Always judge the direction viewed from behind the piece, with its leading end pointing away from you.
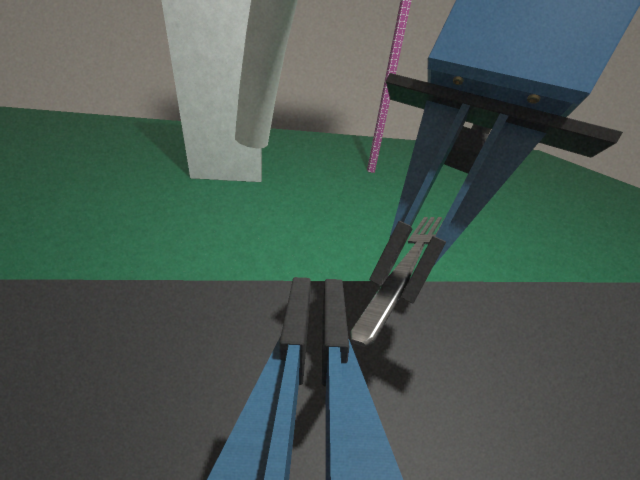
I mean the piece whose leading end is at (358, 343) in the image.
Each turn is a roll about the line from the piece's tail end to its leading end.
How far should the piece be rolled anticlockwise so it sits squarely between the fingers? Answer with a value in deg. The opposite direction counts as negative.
29
